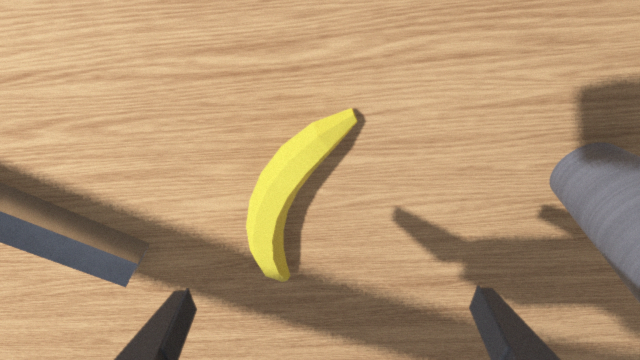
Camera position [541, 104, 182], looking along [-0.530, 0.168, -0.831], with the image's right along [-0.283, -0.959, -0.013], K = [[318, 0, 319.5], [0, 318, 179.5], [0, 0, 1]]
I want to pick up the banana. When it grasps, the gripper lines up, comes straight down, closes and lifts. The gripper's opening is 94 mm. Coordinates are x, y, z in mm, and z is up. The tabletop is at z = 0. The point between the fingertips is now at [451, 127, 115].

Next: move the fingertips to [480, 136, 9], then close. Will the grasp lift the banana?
No.
